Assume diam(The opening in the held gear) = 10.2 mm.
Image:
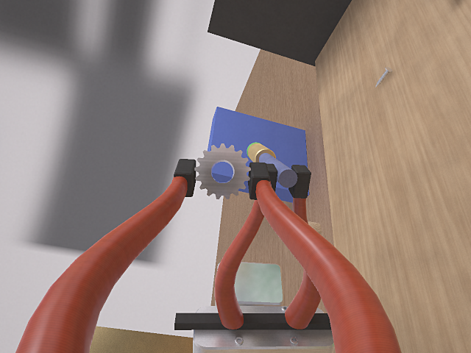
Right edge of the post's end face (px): [297, 178]

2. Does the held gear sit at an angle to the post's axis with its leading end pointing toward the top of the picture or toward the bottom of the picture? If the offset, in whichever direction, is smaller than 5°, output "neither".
Down

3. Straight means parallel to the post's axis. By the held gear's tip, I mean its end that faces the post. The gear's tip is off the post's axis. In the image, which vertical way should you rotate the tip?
Up
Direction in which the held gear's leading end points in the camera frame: [-0.05, 0.02, 1.00]
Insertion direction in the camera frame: [-0.08, -0.19, 0.98]

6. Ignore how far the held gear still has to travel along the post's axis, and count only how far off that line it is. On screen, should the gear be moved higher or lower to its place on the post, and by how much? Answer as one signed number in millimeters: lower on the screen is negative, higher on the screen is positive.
-4.2 mm

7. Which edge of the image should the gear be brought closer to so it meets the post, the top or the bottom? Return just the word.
bottom

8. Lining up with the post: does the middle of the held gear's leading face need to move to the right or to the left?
Right
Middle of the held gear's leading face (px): [222, 172]
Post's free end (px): [288, 178]

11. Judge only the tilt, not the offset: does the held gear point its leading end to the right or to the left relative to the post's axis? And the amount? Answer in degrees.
Right, 2°
